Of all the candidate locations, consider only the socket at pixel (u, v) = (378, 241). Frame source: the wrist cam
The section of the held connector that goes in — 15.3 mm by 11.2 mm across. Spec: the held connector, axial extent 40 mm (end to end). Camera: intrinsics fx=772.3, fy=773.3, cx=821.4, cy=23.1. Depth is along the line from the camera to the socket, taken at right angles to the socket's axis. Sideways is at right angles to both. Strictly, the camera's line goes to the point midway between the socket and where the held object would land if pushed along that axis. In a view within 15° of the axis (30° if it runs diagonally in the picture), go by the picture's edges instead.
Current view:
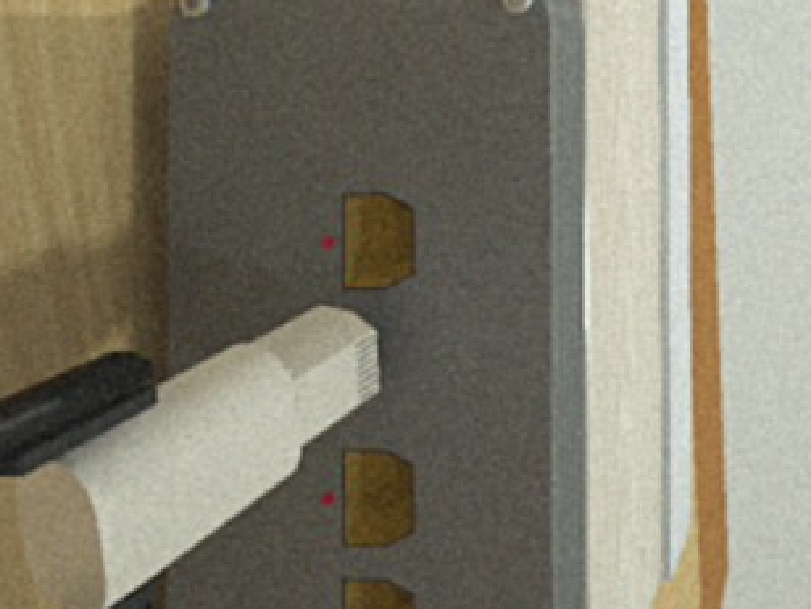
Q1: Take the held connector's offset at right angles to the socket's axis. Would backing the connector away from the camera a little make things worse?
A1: Yes

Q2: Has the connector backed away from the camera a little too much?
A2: Yes

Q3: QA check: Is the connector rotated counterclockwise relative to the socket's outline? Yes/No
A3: No

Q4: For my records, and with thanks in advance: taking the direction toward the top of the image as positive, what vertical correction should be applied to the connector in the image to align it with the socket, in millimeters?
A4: +14.3 mm

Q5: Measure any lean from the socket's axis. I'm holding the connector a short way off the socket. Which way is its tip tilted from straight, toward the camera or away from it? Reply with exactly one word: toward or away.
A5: toward
